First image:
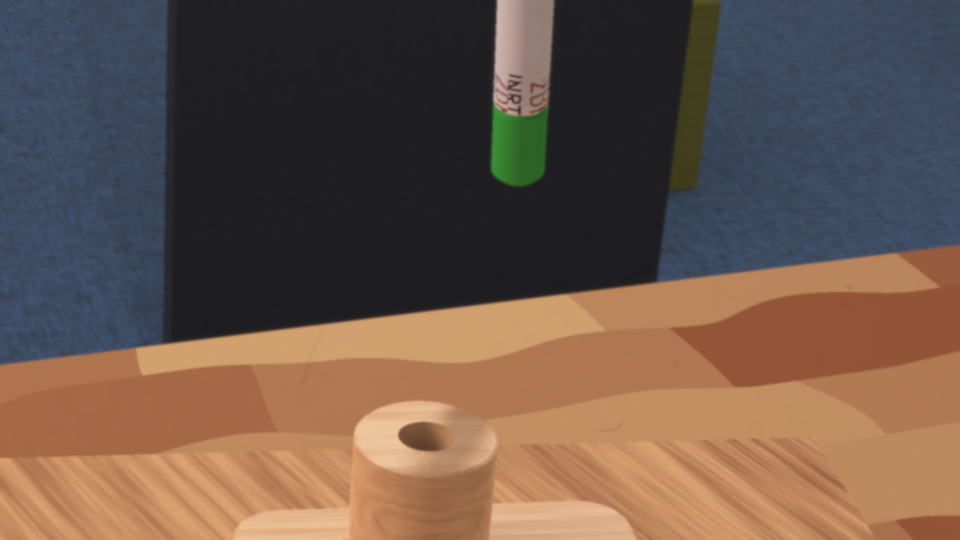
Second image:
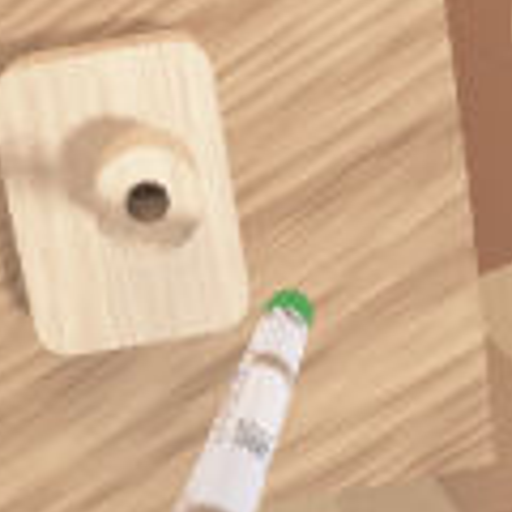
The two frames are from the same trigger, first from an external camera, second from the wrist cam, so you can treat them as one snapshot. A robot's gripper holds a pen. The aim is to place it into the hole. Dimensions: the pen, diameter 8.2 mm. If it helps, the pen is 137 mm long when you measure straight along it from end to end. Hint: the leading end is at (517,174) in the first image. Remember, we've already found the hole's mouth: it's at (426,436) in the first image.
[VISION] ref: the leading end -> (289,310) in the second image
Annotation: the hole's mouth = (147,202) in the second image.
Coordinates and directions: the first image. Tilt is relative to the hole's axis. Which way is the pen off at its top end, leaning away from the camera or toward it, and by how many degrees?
Toward the camera, 12°

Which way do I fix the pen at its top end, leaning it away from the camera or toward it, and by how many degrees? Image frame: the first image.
Away from the camera, 12°

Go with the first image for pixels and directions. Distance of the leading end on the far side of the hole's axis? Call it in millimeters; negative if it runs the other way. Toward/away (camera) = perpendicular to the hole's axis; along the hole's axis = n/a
24.8

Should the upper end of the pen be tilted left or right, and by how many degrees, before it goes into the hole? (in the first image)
Right, 2 degrees

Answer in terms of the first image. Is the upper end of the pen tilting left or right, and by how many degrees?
Left, 2 degrees

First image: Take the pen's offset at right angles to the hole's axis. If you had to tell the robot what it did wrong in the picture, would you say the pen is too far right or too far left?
I'd say it's too far right.

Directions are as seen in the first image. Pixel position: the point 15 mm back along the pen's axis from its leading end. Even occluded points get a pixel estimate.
(521,93)

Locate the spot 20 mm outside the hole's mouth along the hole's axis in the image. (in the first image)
(435,320)

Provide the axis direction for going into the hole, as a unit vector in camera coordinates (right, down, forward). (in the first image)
[-0.08, 0.89, 0.45]

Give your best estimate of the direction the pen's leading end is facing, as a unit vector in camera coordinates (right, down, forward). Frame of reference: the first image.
[-0.03, 0.78, 0.62]

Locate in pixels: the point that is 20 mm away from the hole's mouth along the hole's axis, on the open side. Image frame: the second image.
(148,227)

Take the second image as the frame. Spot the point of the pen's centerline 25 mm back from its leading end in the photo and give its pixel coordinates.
(275,351)

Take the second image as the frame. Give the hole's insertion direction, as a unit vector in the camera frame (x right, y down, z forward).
[0.00, -0.23, 0.97]

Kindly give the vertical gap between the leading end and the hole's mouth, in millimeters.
33.8 mm

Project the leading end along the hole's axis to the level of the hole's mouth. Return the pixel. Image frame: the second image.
(270,258)

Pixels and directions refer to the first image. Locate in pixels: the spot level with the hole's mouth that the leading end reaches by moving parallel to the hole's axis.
(499,363)

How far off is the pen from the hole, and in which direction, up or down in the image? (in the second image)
11.4 mm down

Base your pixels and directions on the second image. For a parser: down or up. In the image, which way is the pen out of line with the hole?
down
